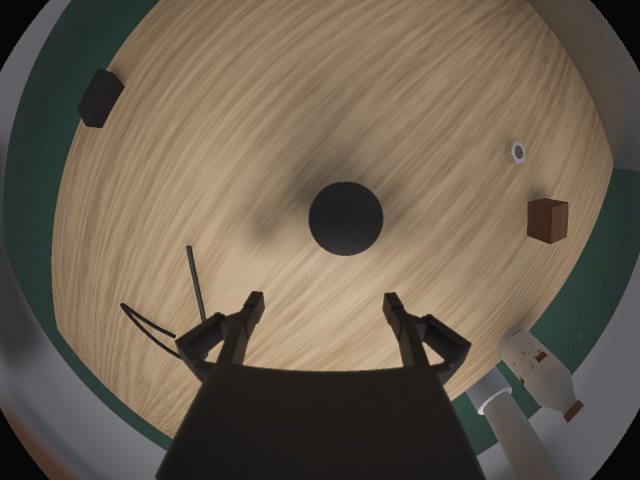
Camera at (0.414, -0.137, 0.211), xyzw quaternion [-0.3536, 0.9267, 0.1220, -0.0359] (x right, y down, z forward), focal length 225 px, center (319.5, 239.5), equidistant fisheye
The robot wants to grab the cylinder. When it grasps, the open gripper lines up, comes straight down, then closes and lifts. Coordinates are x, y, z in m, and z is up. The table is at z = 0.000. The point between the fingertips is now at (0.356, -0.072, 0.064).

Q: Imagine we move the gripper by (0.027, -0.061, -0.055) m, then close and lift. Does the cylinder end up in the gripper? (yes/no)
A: yes
